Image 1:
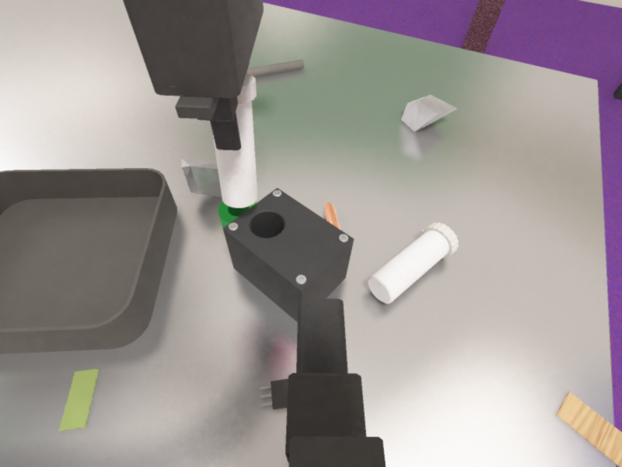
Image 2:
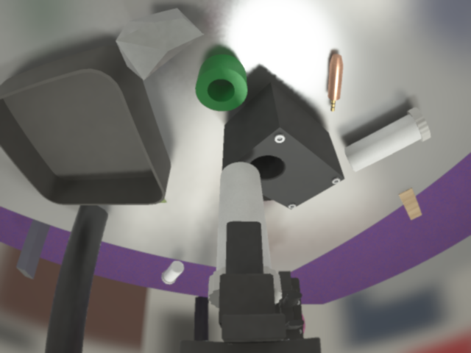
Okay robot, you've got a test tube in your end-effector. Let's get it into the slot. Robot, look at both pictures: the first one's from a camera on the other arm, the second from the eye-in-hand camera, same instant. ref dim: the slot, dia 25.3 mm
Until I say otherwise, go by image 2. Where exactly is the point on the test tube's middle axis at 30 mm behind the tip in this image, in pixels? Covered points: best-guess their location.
[241, 212]
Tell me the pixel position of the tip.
[240, 177]
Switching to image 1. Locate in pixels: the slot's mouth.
[267, 223]
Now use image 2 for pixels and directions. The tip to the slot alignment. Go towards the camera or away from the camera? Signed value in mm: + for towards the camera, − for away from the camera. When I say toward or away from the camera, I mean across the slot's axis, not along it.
-11.3
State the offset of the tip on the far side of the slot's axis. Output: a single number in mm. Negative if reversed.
-11.3
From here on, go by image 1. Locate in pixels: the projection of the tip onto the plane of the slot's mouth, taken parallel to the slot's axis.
[243, 213]
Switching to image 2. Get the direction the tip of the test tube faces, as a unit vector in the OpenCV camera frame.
[-0.02, -0.63, 0.78]
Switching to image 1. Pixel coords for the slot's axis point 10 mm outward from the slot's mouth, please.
[266, 214]
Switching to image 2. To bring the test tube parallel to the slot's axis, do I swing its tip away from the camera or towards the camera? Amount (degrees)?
Towards, 11°
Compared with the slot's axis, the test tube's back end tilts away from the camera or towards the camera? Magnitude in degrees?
Towards, 11°
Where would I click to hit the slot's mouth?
[266, 168]
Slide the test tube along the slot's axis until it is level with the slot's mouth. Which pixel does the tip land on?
[239, 159]
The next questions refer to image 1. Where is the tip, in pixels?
[240, 198]
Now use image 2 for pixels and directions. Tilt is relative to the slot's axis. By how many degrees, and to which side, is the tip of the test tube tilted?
2° to the left
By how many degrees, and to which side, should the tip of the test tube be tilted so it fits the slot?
2° to the right
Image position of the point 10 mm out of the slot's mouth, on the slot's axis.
[267, 179]
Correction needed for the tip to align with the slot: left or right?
Right
